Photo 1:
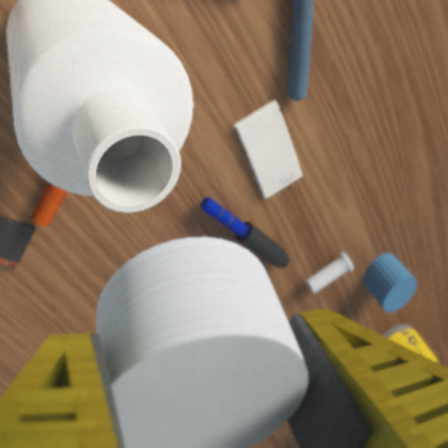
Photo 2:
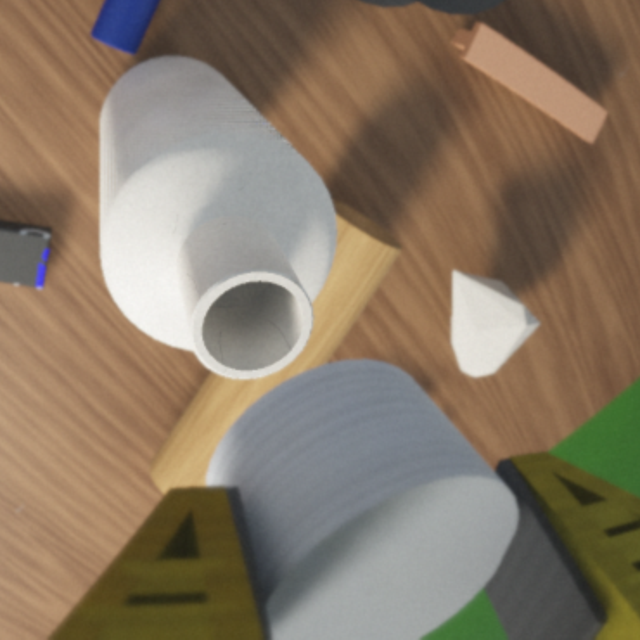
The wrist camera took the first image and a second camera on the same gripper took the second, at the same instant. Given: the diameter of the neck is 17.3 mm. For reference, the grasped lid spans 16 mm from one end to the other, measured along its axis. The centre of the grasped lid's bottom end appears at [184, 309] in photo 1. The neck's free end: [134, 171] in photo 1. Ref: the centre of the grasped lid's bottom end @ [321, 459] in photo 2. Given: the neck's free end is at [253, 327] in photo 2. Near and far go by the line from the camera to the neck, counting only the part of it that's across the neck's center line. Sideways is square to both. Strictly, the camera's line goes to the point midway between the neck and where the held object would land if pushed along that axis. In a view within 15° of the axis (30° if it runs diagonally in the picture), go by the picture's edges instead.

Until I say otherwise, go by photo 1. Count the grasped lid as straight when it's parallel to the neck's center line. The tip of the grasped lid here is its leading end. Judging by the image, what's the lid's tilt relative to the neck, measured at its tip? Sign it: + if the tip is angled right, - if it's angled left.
7°
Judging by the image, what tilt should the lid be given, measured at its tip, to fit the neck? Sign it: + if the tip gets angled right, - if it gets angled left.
-7°
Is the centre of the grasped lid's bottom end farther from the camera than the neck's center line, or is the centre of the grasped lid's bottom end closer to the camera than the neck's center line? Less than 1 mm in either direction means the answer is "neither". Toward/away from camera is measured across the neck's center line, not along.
farther
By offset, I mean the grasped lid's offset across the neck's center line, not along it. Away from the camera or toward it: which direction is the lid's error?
Away from the camera.
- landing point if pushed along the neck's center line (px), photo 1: [131, 189]
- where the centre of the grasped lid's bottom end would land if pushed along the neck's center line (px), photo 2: [257, 304]
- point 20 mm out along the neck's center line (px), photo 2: [287, 416]
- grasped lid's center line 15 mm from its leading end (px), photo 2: [389, 572]
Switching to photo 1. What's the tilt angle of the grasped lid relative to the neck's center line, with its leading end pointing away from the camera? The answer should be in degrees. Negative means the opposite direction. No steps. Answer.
4
